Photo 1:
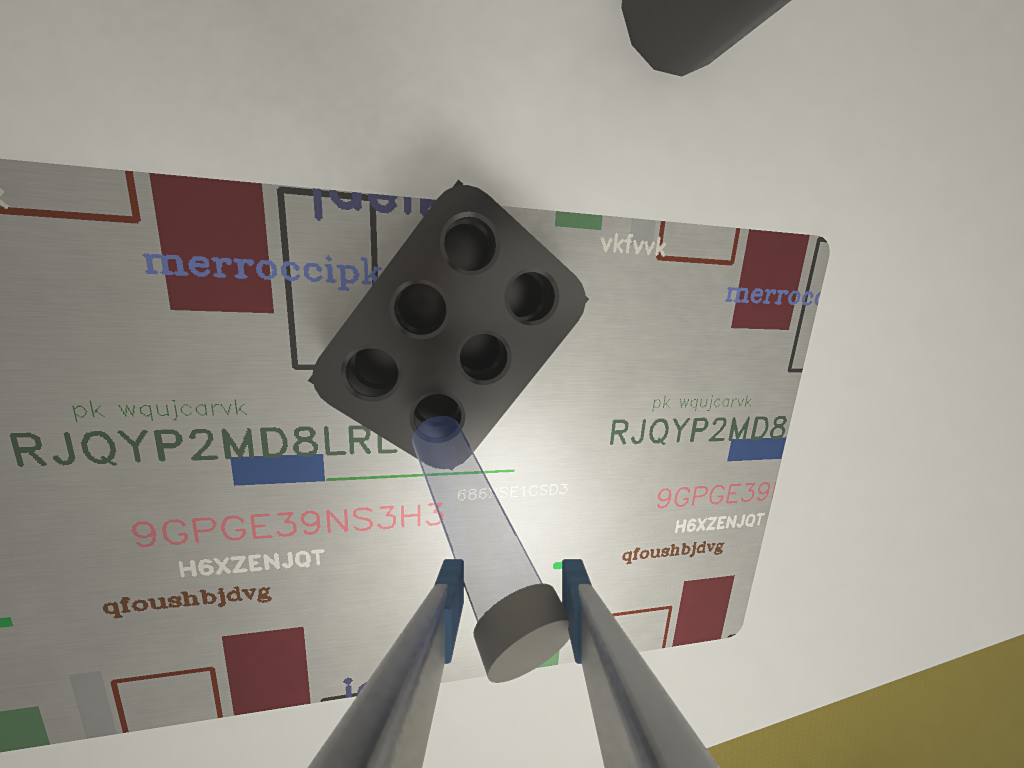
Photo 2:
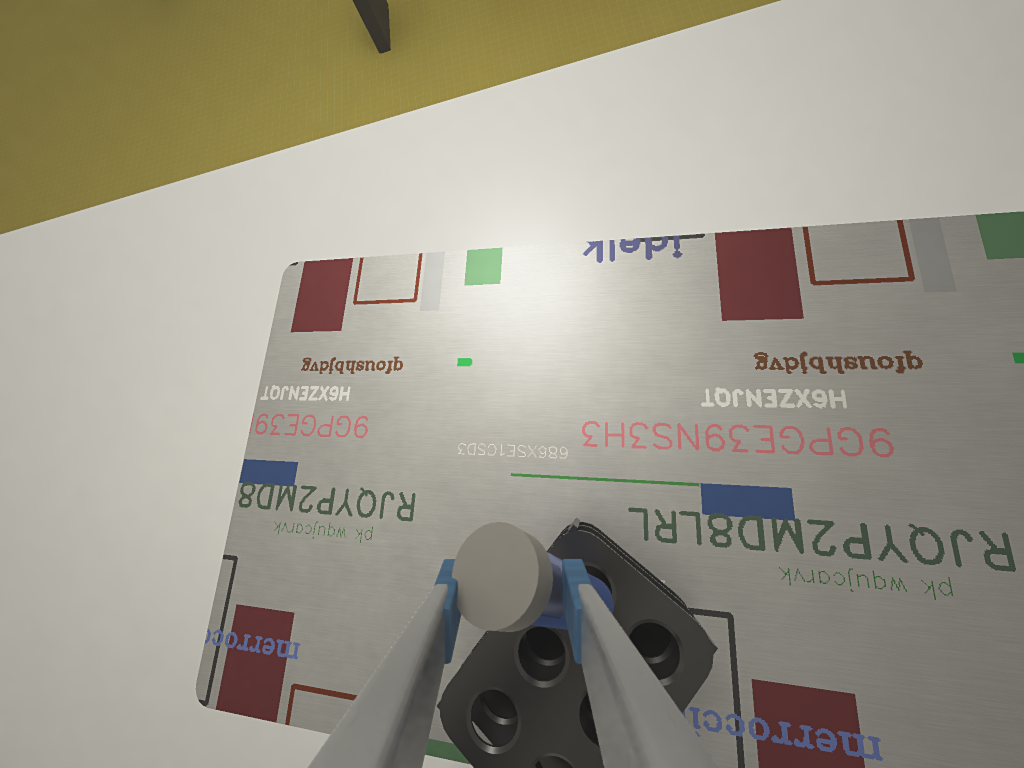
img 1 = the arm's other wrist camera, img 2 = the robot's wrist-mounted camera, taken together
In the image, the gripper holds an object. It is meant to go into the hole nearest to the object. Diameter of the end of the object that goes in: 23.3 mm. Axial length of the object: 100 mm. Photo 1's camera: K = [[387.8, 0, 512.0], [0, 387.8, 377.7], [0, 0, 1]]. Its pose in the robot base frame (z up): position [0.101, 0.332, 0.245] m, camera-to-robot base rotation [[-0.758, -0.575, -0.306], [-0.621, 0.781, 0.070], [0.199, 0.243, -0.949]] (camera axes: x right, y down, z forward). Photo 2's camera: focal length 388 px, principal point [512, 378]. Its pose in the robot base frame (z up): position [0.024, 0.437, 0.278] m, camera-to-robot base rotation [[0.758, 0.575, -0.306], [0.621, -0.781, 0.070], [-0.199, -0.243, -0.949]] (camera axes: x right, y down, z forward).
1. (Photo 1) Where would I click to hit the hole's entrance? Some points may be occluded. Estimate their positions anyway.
[437, 417]
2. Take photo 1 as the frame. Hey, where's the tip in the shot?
[436, 434]
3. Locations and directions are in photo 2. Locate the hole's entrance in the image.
[587, 592]
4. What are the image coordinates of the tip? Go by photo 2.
[589, 603]
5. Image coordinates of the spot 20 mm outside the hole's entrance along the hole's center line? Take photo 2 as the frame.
[587, 603]
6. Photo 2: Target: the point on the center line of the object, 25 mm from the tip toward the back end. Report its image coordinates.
[573, 598]
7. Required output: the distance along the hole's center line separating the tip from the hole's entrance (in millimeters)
21.5
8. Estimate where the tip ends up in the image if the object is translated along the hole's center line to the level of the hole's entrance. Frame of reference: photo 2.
[590, 590]
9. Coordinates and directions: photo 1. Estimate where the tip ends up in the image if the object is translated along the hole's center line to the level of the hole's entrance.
[435, 418]
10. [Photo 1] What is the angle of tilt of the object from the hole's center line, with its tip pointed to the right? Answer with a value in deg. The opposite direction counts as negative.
-14.6
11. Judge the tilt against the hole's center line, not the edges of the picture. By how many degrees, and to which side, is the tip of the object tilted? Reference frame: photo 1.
14.6° to the left
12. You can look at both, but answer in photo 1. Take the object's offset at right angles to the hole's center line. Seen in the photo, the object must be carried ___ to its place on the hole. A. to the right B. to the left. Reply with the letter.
A
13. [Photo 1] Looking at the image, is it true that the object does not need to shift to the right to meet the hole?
No
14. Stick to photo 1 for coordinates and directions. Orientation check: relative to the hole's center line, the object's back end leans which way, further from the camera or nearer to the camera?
further
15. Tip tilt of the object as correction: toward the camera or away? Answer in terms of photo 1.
As correction, the tip should be tilted 19.1° away from the camera.
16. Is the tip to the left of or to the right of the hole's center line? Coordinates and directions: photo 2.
right
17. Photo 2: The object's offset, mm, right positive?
1.1 mm
